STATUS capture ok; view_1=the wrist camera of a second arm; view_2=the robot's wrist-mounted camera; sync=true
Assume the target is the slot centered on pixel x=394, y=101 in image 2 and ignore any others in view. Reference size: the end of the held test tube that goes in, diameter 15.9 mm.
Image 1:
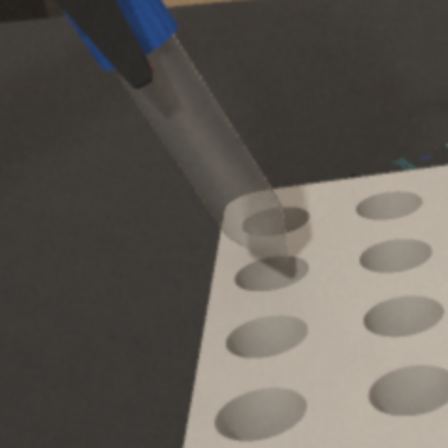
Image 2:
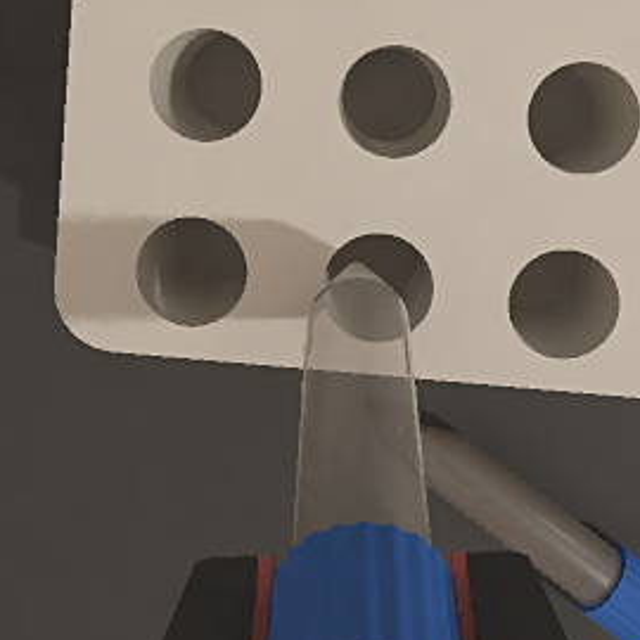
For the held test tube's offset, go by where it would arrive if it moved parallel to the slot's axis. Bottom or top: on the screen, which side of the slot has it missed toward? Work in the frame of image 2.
bottom
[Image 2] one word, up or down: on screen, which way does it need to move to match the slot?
up
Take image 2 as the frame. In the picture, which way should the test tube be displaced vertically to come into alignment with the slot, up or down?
Up
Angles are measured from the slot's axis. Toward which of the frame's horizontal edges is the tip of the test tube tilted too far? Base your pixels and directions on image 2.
Toward the top edge
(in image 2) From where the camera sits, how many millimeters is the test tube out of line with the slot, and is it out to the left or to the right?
6 mm, to the left
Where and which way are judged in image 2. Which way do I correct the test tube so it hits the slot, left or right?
right
